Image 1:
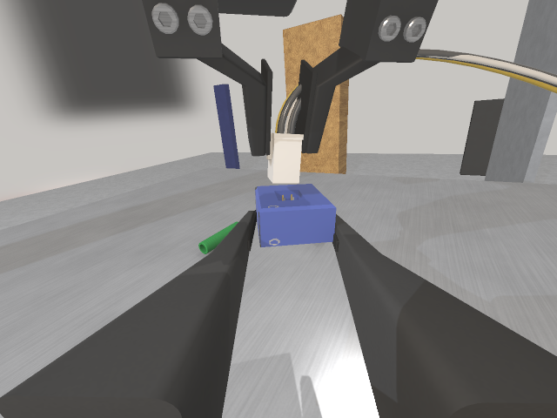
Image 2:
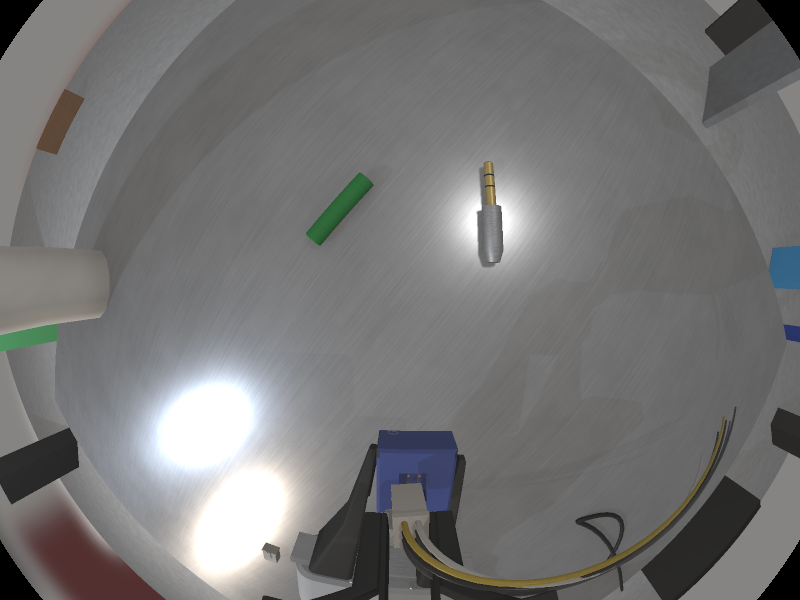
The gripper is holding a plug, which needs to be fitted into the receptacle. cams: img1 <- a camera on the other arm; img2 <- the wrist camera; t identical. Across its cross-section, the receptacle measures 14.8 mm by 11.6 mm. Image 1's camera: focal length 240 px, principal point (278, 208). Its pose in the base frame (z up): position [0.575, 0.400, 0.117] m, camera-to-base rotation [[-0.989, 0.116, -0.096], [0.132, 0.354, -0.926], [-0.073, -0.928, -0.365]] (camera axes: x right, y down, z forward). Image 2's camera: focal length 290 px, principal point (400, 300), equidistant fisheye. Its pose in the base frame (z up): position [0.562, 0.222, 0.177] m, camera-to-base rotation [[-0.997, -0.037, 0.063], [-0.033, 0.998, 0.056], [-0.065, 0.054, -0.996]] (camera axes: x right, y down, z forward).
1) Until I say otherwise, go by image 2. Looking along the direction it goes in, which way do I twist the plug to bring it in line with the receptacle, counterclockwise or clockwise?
Twist it 3° clockwise.
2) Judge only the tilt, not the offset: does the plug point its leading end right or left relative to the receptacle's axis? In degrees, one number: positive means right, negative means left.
-4
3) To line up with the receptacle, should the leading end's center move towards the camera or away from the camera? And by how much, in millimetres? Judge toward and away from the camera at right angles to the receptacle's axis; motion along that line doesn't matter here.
0.5 mm away
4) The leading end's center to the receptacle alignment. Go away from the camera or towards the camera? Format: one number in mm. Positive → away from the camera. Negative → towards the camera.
0.5
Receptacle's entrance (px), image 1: (289, 194)
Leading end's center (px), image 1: (282, 180)
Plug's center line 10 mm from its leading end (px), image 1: (283, 157)
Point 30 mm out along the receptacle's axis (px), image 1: (289, 122)
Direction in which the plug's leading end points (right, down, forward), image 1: [-0.04, 0.95, 0.30]
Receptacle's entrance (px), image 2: (413, 487)
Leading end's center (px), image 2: (406, 497)
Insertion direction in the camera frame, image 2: [0.00, -0.05, 1.00]
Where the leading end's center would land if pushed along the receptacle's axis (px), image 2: (406, 487)
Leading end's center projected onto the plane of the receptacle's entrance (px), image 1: (282, 195)
